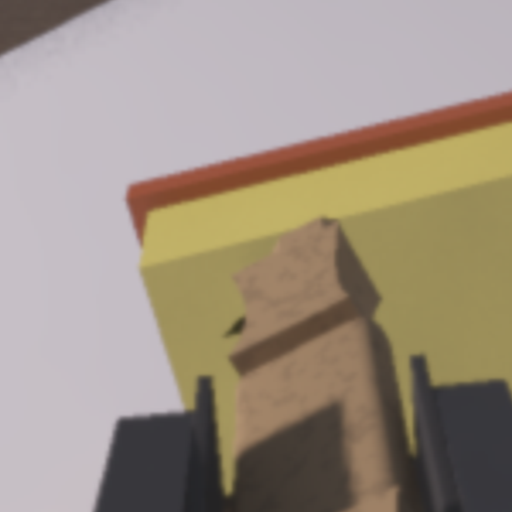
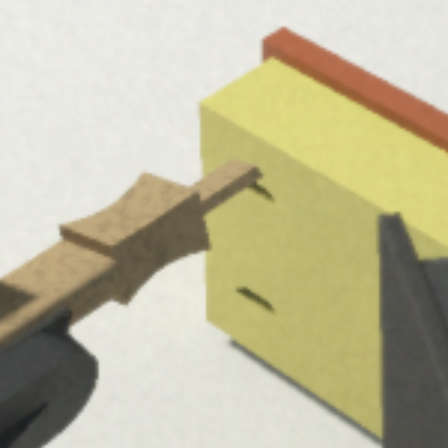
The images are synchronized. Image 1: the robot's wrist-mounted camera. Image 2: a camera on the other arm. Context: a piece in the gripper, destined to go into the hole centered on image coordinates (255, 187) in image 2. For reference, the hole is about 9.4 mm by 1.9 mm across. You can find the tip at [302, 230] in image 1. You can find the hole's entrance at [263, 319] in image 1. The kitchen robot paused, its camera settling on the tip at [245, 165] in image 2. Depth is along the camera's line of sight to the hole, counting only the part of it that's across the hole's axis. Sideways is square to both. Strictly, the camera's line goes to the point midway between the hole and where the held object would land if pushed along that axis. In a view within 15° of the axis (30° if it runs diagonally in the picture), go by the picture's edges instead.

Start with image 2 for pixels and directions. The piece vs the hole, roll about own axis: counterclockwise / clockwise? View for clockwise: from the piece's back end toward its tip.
counterclockwise
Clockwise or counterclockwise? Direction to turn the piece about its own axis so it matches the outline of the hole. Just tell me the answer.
clockwise
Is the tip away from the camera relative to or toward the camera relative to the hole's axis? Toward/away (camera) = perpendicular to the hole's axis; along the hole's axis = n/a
toward
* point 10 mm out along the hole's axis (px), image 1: [264, 367]
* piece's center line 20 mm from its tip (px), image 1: [310, 330]
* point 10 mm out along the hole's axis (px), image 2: [202, 222]
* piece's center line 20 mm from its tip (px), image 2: [130, 240]
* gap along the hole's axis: 8.6 mm
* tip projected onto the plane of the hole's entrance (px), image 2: [291, 135]
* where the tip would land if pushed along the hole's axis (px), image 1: [300, 196]
